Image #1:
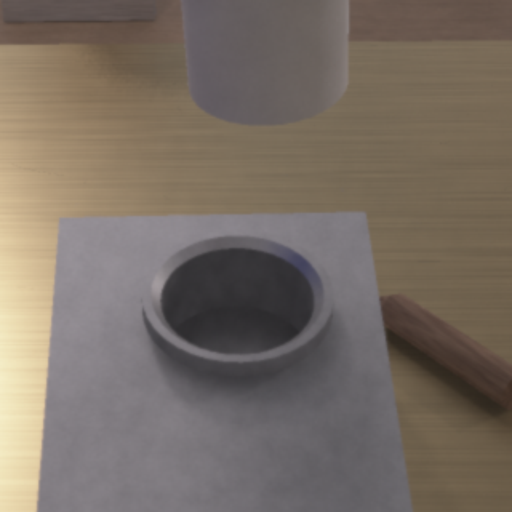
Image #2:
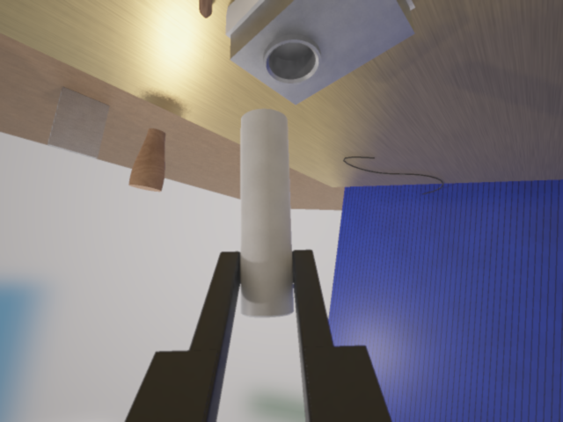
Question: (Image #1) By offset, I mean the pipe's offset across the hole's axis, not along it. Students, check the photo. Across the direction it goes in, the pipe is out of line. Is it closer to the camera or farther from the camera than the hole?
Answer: Farther

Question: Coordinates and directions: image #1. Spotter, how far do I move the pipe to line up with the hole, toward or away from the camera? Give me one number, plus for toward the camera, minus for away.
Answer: +20.0 mm

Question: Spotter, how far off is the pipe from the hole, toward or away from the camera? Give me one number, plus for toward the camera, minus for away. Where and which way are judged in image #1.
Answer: -20.0 mm

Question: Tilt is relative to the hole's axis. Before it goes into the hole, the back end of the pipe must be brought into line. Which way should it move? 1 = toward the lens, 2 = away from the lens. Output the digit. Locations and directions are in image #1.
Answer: 1

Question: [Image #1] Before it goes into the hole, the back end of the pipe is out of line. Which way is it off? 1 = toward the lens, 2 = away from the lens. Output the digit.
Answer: 2

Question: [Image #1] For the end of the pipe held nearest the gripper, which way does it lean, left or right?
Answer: left

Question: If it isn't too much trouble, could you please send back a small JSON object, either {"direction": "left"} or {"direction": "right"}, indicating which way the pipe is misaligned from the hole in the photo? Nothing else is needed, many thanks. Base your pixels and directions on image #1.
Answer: {"direction": "right"}
